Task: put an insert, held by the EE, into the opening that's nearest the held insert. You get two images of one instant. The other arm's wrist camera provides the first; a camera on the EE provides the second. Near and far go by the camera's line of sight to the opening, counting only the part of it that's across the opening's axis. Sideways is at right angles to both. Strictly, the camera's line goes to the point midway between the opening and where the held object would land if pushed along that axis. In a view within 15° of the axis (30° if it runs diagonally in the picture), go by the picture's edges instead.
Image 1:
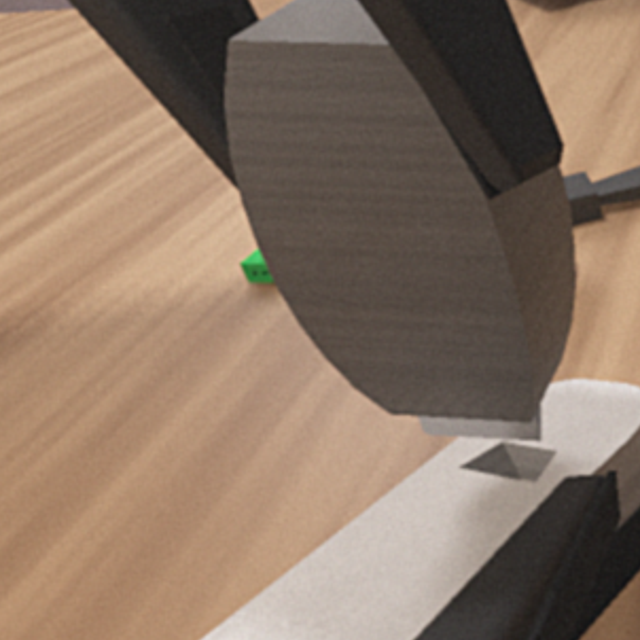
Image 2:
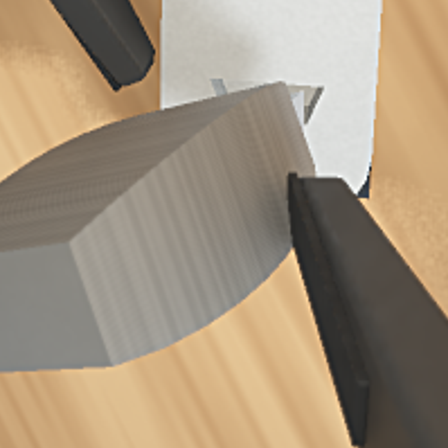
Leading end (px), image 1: (492, 423)
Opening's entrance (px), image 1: (512, 460)
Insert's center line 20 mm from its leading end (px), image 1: (445, 286)
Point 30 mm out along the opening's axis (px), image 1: (392, 234)
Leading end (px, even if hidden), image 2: (261, 119)
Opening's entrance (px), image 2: (265, 102)
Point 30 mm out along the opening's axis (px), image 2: (241, 224)
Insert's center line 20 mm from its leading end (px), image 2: (184, 180)
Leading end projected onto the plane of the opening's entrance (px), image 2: (265, 101)
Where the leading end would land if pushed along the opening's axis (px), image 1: (512, 460)
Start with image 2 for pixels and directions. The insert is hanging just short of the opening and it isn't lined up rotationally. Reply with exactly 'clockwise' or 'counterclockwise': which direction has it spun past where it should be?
counterclockwise
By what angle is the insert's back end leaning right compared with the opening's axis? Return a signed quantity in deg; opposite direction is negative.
-19.3
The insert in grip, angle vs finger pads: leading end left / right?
Right
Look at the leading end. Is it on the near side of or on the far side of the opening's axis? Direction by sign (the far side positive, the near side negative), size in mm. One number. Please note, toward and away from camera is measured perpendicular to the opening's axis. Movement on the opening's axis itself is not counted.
0.0
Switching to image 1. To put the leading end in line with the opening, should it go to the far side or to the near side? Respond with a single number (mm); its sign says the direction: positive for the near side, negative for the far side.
0.0
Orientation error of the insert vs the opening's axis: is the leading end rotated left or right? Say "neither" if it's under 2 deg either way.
Left
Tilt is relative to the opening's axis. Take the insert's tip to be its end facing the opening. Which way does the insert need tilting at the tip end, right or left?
Right
